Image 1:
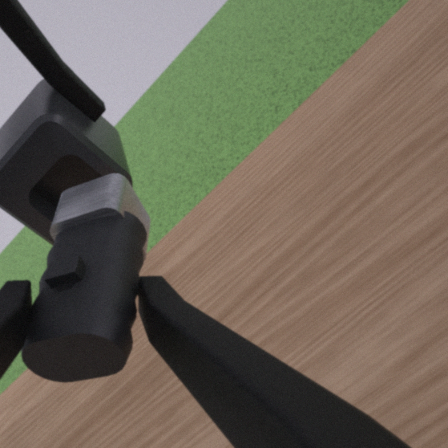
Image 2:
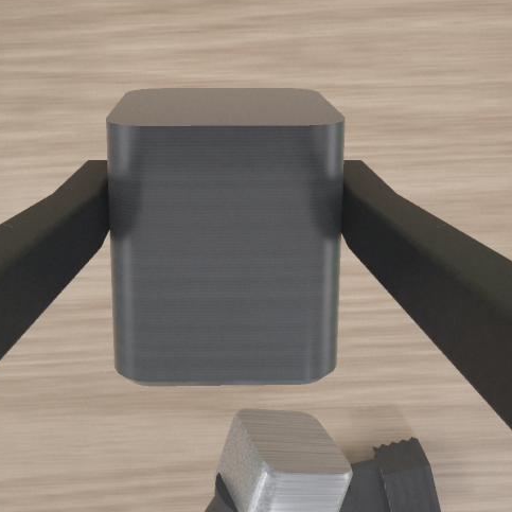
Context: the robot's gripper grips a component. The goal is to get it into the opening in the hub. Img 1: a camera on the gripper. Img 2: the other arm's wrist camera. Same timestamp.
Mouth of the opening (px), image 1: [72, 196]
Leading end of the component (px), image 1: [106, 207]
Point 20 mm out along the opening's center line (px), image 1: [73, 220]
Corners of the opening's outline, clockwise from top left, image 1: [68, 148], [122, 192], [75, 239], [21, 199]
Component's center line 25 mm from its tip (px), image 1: [94, 258]
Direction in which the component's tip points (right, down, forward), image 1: [0.16, -0.69, 0.71]
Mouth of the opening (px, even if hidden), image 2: [228, 319]
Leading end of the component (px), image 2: [293, 439]
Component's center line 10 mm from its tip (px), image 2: [281, 474]
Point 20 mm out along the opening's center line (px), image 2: [228, 395]
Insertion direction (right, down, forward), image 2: [0.00, -0.98, -0.20]
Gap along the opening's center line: 33 mm
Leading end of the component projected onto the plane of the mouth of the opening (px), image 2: [295, 318]
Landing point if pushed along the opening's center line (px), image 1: [99, 168]

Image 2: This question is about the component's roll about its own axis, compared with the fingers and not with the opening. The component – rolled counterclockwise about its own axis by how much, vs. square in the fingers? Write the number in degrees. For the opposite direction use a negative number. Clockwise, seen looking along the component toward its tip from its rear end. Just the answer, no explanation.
28

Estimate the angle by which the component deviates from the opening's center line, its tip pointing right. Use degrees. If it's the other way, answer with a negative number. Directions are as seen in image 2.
17

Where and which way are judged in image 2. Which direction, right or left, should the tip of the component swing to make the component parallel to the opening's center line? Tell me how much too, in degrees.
17 degrees left

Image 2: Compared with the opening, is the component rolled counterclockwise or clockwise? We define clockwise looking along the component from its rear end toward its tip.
Clockwise

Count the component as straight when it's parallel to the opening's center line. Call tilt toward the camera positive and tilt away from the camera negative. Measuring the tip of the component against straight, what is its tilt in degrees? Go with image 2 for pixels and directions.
-3°

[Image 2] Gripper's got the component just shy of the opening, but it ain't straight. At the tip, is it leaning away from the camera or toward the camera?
Away
